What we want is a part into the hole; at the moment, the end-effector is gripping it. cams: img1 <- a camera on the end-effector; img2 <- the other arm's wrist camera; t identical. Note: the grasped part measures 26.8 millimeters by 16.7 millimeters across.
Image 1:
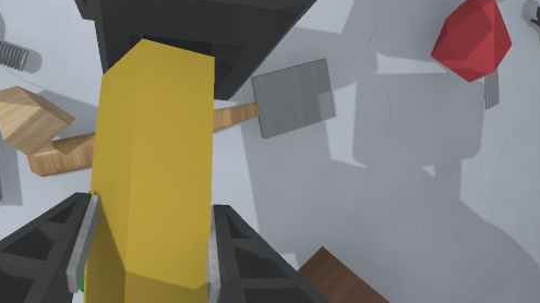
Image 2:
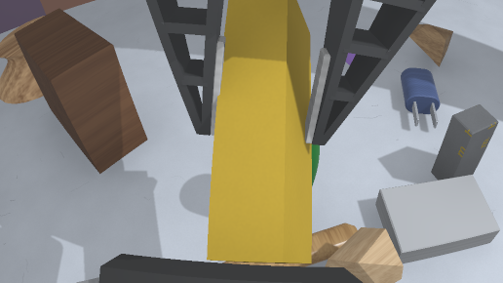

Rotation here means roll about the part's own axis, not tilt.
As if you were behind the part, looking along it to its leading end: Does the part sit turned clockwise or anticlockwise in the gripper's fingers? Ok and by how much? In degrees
Clockwise, 26°
